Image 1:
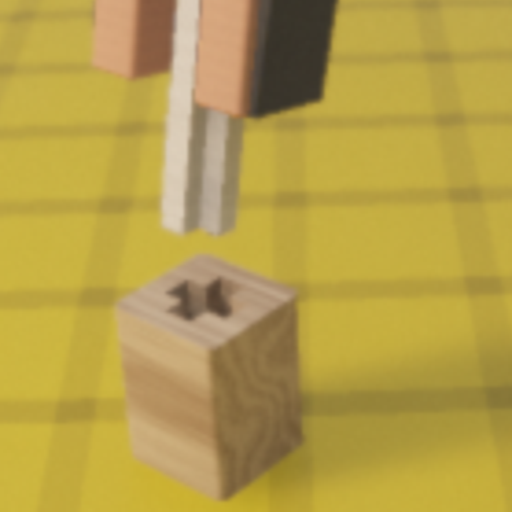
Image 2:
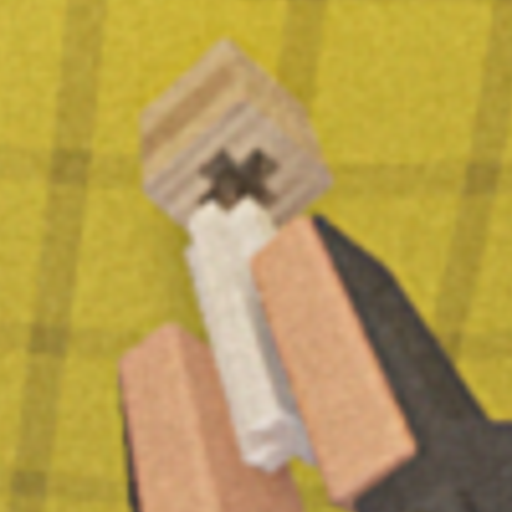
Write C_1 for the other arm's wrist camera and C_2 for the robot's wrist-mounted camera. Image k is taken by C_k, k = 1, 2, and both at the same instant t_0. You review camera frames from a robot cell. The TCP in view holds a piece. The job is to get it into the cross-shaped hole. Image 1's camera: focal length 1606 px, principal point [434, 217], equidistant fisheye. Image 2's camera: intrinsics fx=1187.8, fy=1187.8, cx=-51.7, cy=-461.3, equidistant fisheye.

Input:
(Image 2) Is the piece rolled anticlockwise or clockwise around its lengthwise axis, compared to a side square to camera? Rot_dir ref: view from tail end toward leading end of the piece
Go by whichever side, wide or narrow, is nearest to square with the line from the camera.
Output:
Anticlockwise

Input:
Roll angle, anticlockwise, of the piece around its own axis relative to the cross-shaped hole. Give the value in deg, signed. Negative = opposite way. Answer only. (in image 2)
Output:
0.0

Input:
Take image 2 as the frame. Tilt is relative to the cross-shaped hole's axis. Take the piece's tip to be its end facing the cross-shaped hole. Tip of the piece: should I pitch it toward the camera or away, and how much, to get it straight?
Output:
Away, 8.8°

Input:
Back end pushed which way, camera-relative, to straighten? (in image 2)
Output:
Toward the camera.

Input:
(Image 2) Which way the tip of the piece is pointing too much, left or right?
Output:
It points too much to the left.

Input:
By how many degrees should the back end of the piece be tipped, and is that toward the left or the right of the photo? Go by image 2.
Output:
4.9°, toward the left.

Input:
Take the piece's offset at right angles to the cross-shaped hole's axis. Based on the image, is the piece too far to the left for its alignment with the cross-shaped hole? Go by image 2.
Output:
Yes

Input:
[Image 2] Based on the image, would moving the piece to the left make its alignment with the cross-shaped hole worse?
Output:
Yes

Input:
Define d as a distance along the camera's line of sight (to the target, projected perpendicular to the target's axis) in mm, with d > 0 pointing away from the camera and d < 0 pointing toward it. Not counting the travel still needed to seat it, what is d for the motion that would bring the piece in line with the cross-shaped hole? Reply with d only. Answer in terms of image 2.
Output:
1

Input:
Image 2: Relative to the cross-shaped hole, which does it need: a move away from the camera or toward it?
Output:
away
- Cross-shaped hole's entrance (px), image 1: [206, 298]
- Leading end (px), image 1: [198, 225]
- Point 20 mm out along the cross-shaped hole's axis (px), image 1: [196, 164]
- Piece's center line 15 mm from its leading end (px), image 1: [206, 113]
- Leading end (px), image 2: [225, 228]
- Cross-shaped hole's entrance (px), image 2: [238, 185]
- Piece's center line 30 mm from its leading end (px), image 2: [280, 392]
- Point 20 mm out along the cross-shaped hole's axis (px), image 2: [254, 258]
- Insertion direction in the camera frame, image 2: [0.14, 0.10, 0.99]
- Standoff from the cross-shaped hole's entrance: 13 mm
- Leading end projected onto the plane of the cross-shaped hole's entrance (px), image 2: [217, 184]
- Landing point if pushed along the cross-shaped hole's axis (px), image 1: [204, 309]

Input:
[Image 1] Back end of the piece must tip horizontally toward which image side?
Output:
Left

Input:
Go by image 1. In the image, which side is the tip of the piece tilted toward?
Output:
Left

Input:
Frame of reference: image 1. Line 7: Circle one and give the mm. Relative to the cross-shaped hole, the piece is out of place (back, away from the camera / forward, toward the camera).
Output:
Forward, toward the camera, 3 mm

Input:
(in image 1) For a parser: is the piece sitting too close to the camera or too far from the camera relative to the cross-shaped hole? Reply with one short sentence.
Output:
It is too close to the camera.
